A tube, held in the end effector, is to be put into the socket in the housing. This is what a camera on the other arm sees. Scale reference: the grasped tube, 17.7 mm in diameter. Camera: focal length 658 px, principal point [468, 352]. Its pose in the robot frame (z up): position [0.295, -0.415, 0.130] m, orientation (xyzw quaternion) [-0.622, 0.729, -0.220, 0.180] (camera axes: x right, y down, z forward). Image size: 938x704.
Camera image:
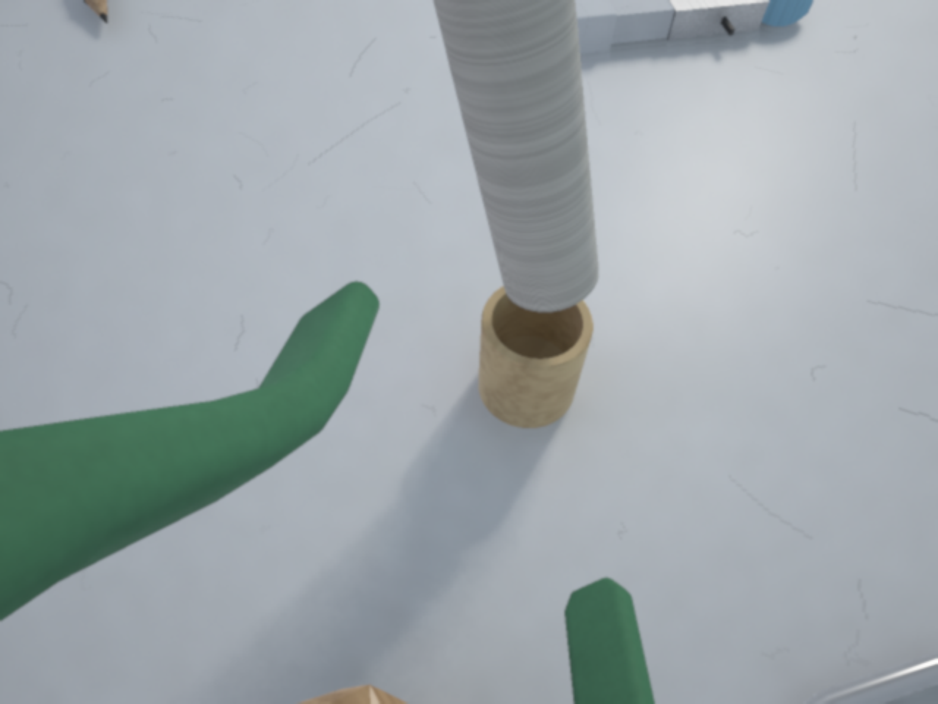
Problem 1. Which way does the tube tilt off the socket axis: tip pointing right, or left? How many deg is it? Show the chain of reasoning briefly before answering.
Tip at [550, 276]
30 mm back along its center line: [526, 134]
If it were straight, that would be at [574, 144]
The difference has a component of 48.6 px left
At about 6.76 px/mm, that's 48.6 / 6.76 = 7.2 mm
Its tail end leans asin(7.2 / 30) = 14° that way, so its tip points right
So: Right, 14 degrees
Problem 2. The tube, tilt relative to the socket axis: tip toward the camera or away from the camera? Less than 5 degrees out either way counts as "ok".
ok
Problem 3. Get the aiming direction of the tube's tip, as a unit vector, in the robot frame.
[-0.14, -0.20, -0.97]
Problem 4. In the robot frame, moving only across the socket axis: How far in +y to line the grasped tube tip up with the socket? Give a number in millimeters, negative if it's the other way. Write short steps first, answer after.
Move right ≈ -1.0 mm, along [-0.35, -0.94, 0.00]
Move away from the camera ≈ -2.6 mm, along [0.94, -0.35, 0.00]
y: -1.0 × -0.94 + -2.6 × -0.35 = 1.8 mm
So: 1.8
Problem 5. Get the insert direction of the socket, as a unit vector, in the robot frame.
[0.00, 0.00, -1.00]
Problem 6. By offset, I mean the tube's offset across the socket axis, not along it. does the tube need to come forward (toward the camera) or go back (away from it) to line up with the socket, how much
forward, 2.6 mm
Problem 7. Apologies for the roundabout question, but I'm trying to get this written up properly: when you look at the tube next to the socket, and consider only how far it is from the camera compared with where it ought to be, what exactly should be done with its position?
Move it closer to the camera
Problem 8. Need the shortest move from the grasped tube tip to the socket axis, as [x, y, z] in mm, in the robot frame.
[-2.1, 1.9, 0.0]
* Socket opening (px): [537, 320]
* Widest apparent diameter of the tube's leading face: 96 px
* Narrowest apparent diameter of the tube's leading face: 67 px
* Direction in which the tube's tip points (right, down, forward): [0.21, 0.62, 0.75]
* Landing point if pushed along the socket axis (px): [544, 310]
